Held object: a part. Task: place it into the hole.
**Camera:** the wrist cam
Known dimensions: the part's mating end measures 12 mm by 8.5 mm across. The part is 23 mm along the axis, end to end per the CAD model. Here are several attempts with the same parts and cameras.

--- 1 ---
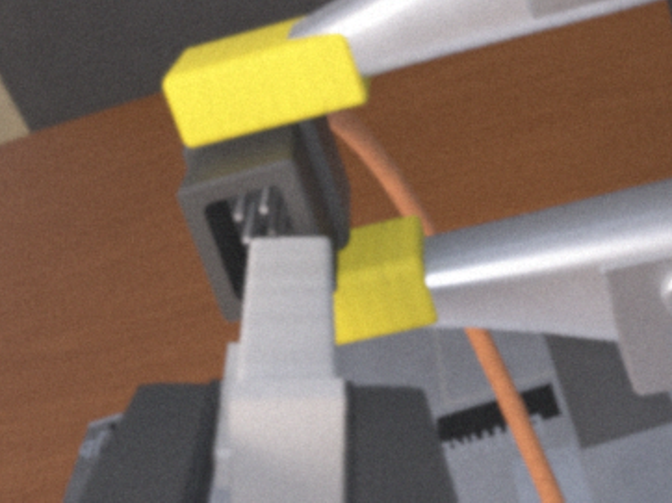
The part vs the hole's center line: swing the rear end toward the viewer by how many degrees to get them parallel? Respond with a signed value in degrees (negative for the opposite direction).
1
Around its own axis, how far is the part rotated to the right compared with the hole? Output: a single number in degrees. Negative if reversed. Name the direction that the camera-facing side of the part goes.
18
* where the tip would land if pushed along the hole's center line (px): [292, 268]

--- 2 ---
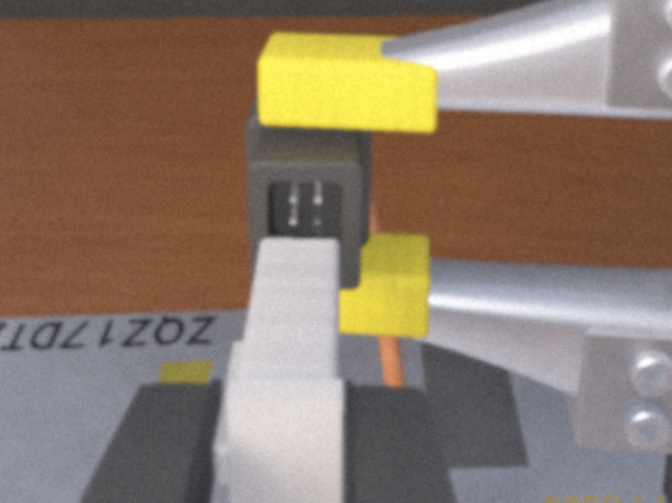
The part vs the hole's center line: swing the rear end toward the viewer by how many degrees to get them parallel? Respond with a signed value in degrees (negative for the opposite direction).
0
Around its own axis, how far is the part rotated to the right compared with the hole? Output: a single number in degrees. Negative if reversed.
0
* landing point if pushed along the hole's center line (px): [305, 228]

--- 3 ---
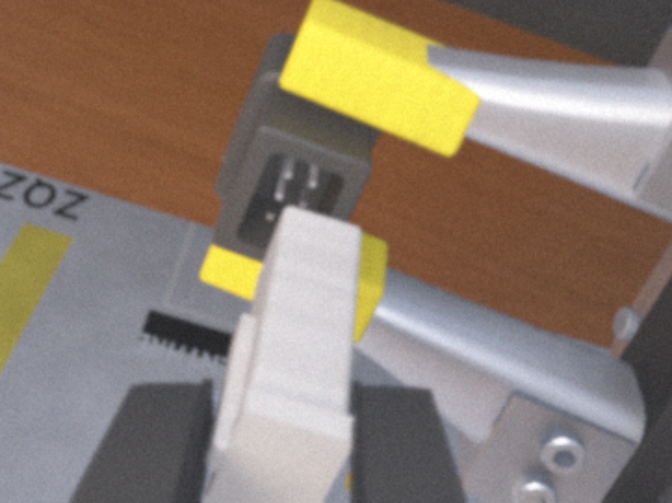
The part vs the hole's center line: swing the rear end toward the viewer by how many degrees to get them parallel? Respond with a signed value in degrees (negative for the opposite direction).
8
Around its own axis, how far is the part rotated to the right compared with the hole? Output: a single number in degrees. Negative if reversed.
-3
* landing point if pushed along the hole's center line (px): [312, 218]

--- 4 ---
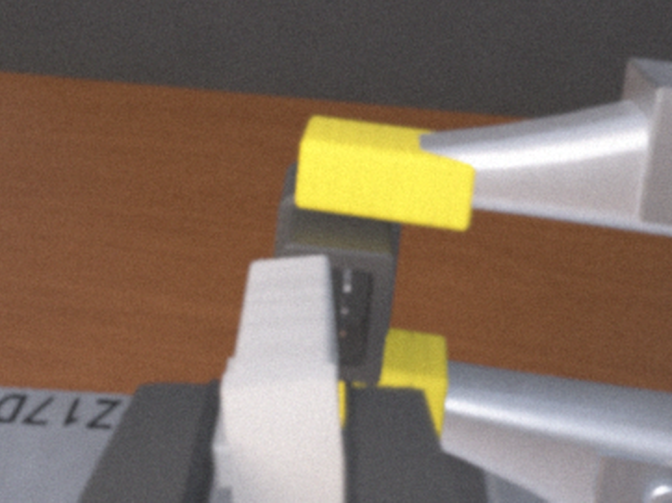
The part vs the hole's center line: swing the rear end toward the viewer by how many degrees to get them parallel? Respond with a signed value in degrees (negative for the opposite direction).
-2
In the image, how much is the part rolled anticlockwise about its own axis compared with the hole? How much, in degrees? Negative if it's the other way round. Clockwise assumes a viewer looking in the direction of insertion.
11
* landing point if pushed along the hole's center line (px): [300, 261]

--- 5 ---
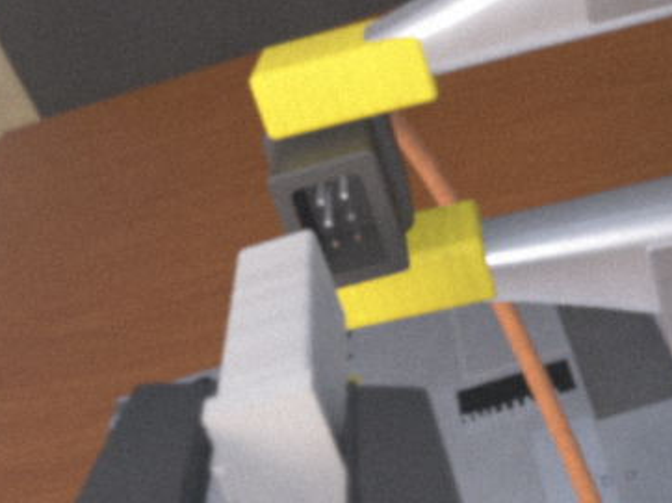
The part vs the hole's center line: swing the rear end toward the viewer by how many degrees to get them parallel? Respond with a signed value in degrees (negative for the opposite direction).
1
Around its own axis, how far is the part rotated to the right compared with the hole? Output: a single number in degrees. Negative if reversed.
-1
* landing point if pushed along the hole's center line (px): [299, 222]

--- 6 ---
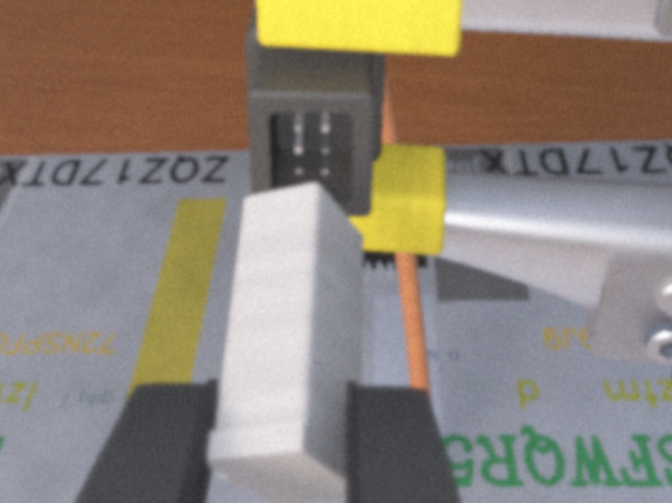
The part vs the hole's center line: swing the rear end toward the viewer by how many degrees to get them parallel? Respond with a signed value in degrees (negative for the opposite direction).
18
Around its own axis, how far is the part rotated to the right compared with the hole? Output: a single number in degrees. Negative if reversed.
-24
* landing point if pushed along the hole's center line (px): [309, 170]

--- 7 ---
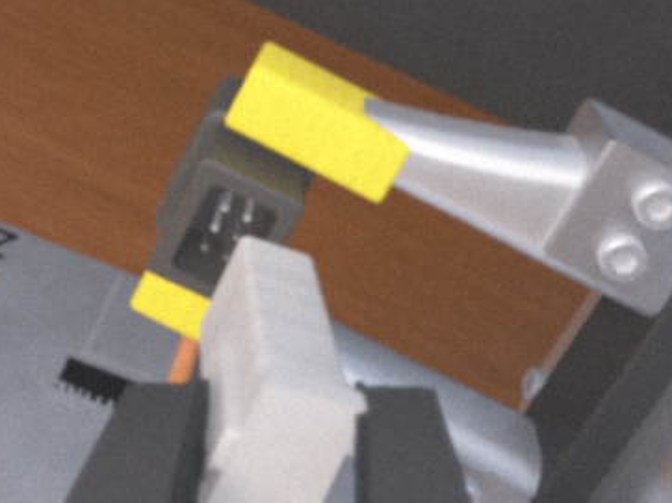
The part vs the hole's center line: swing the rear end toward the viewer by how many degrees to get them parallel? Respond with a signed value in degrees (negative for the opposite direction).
-4
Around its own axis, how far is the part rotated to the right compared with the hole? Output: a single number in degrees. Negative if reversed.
-2
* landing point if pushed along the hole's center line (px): [265, 235]

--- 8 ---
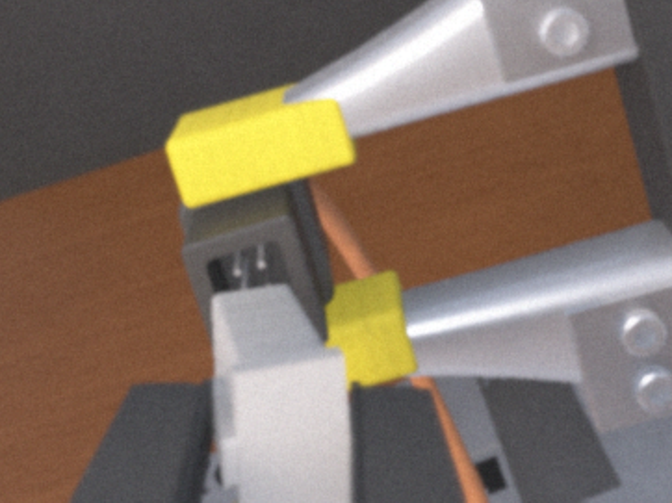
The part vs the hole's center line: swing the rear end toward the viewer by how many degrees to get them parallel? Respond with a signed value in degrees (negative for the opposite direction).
-13
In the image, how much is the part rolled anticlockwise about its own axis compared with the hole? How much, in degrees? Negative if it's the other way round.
-14
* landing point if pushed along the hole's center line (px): [256, 297]
